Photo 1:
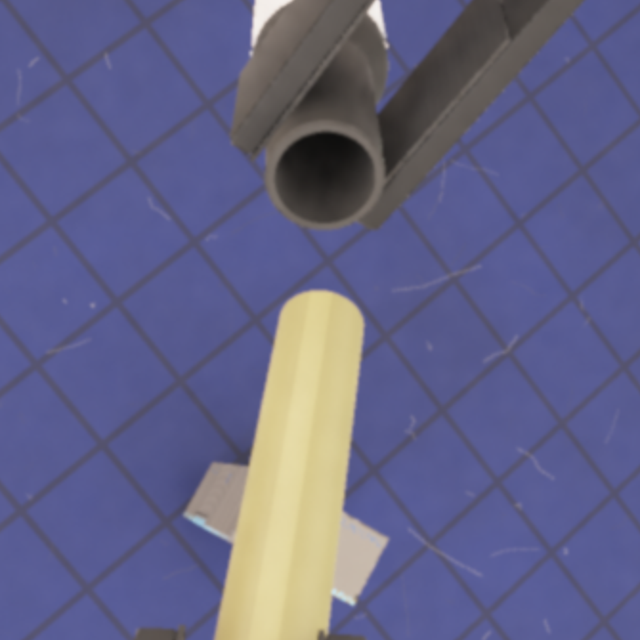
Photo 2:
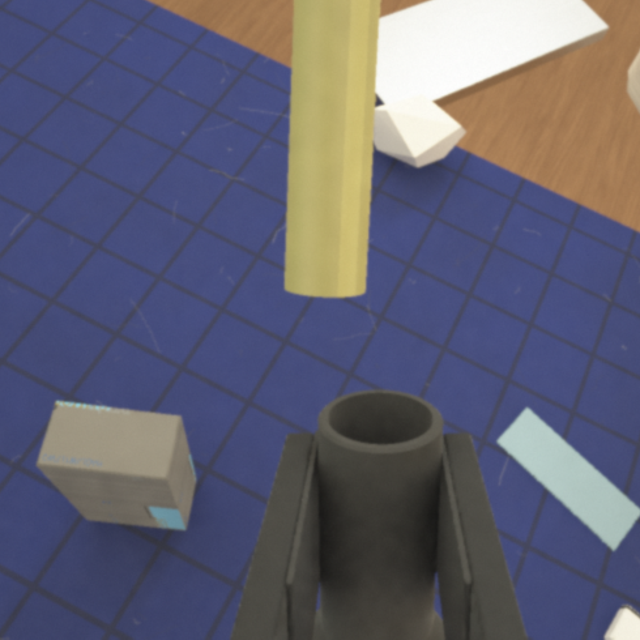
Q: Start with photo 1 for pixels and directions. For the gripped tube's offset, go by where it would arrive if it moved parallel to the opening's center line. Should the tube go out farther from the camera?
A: No
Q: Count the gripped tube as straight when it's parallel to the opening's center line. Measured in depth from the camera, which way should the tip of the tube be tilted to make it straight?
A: Away from the camera
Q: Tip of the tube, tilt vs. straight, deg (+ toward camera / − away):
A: 6°
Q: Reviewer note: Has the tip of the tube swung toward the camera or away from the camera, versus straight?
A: The tip has swung 6° toward the camera.
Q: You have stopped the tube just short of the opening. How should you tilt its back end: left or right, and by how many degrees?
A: Right, 7°
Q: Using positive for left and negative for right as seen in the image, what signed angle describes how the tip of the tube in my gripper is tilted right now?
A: -7°
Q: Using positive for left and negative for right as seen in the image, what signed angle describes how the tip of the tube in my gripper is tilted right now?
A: -7°
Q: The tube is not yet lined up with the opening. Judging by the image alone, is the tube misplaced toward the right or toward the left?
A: Toward the left
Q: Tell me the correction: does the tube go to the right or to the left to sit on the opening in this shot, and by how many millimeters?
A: To the right, 1.2 millimeters
